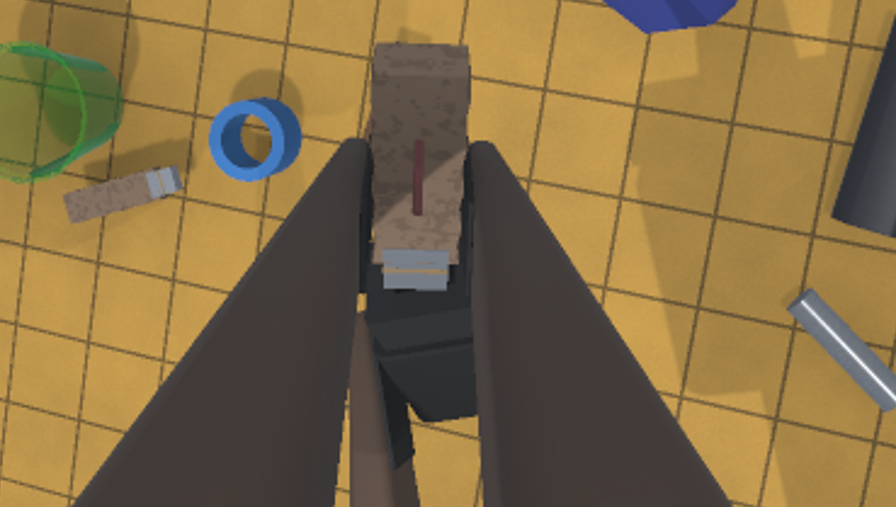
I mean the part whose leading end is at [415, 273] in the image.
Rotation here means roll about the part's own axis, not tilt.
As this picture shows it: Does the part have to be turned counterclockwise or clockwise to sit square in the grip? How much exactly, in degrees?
0°
